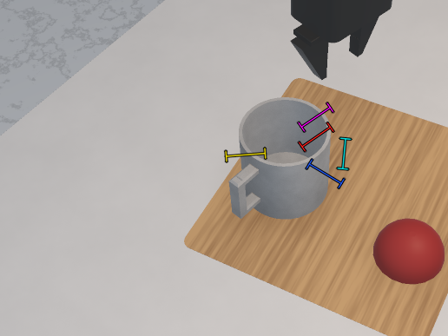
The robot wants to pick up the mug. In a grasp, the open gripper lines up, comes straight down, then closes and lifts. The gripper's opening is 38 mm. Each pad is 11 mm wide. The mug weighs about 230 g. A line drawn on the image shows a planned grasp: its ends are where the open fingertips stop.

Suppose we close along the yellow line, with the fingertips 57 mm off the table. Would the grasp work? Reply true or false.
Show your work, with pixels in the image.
Open fingertips: [226, 156] and [265, 153]
Way in: clear.
The fingers overlap it by 27 mm from their tips.
Width at the pads: 4 mm
Once gripped, the pads press on it head-on.
Weight: about 230 g
Center of mass: [281, 166], 37 mm horizontally from the middle of where it's gripped
The pads can hold that.
Answer: true
